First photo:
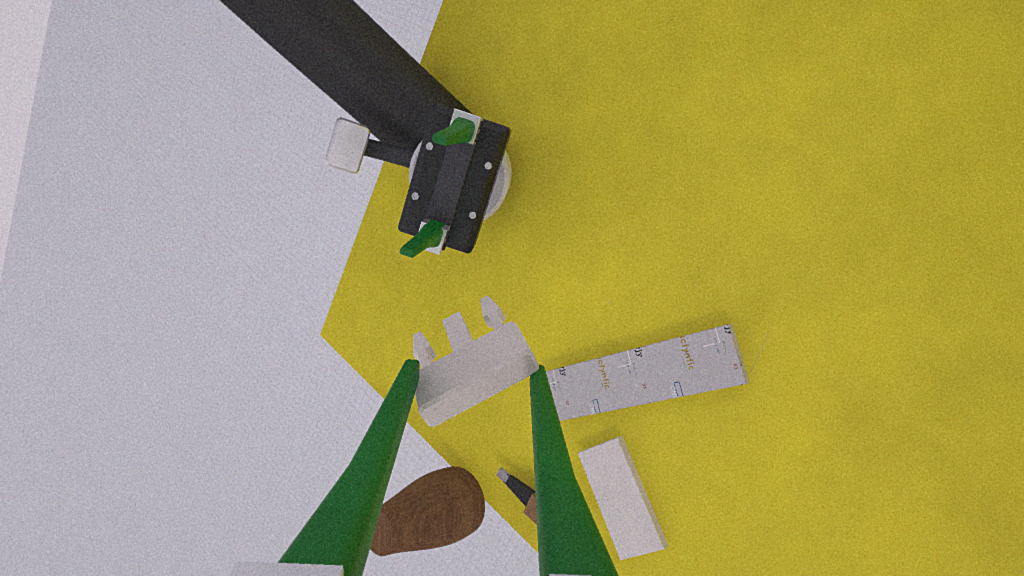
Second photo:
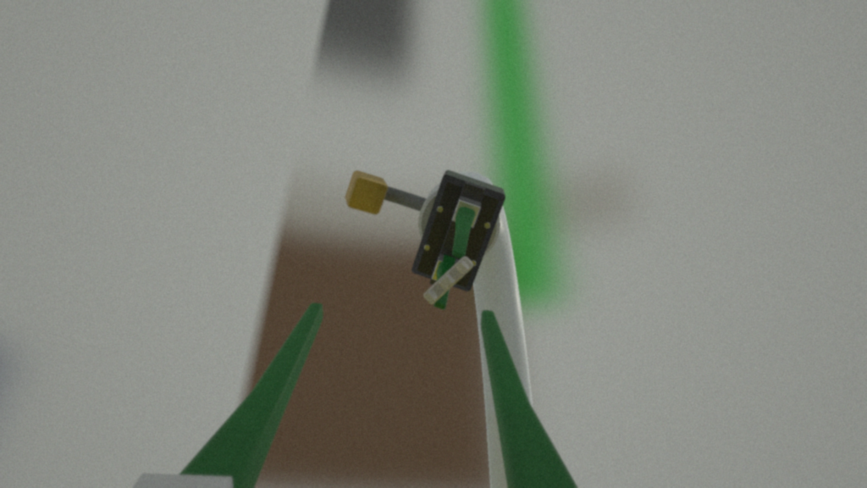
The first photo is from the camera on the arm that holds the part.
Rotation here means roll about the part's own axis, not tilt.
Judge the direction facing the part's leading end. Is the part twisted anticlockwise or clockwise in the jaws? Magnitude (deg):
Clockwise, 27°
